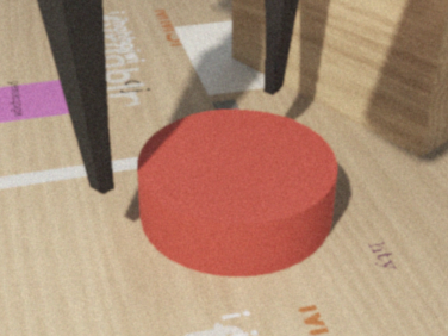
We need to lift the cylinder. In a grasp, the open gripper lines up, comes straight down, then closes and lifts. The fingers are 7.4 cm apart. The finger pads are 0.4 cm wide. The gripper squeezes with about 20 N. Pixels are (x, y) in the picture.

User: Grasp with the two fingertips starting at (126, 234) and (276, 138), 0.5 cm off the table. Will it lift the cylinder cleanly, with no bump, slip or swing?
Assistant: Yes.
